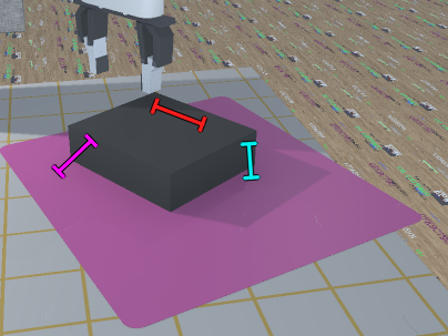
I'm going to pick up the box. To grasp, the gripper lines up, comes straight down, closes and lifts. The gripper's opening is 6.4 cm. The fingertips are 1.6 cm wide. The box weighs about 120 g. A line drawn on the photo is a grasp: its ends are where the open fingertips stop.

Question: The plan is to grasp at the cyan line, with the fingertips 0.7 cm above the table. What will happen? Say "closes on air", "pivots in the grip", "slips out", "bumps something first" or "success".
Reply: slips out
